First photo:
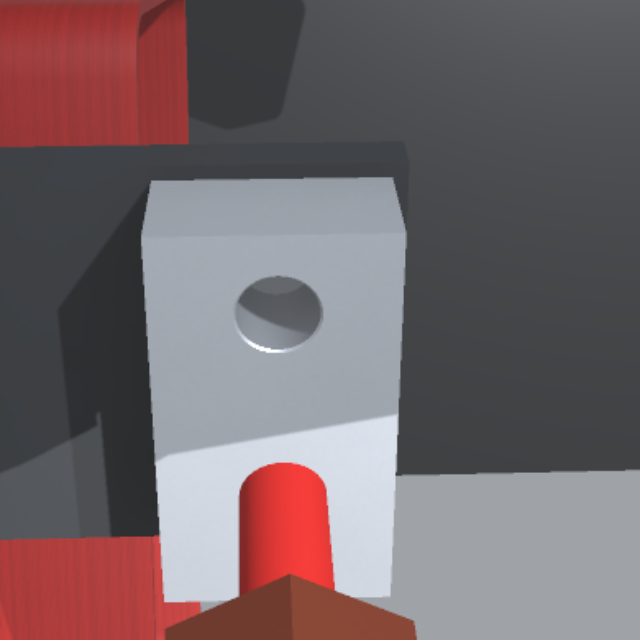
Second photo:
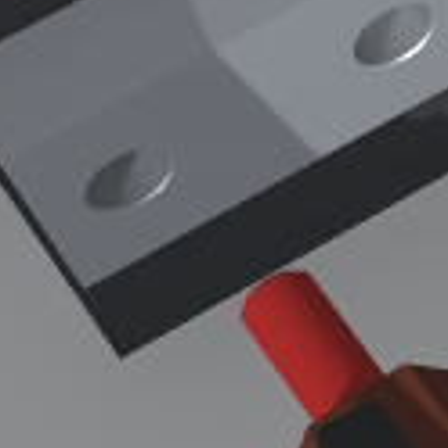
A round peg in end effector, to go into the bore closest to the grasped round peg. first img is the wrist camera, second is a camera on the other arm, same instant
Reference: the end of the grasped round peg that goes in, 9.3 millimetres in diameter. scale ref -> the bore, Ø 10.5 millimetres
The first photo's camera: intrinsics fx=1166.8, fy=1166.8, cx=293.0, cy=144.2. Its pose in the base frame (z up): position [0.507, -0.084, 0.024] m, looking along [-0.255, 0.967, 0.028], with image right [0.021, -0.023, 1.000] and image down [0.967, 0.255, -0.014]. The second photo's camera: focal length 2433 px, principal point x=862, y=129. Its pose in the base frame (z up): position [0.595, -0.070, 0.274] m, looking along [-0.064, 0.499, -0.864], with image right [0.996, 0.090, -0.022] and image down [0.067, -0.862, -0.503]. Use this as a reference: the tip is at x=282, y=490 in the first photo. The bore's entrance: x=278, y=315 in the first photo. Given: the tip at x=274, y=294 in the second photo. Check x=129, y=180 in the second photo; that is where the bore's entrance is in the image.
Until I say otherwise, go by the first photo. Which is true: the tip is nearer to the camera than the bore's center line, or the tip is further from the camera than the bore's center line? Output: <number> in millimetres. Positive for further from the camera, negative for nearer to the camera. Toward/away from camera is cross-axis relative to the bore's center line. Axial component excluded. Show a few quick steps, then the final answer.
The first photo: tip at x=282, y=490, bore at x=278, y=315
The second photo: tip at x=274, y=294, bore at x=129, y=180
Let g be the gap along the axis, d the offset away from the first photo's camera, and s the offset to the right in the first photo
s ≈ -0.2 mm
In the first photo it looks 18.6 mm out along the axis: 0.54 g + 0.84 d = 18.6
In the second photo it looks 19.3 mm out along the axis: 0.83 g - 0.01 d - 0.56 s = 19.3
Solving: g = 23.2 mm, d = 7.2 mm
Answer: +7.2

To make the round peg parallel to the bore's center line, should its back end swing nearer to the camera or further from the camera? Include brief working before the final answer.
If it were straight, the round peg would be seen about 41° from end-on
It's seen about 44° from end-on
Its back end leans 44 - 41 = 3° further from the camera, so its tip points nearer to the camera
Answer: Nearer
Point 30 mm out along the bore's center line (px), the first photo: x=283, y=481
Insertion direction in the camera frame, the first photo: [-0.03, -0.41, 0.91]
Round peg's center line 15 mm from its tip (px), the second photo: x=342, y=388
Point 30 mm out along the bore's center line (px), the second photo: x=245, y=371
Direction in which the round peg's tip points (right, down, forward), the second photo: [-0.61, -0.68, 0.42]
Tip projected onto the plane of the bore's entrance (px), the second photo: x=184, y=151
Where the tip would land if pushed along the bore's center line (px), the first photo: x=278, y=363
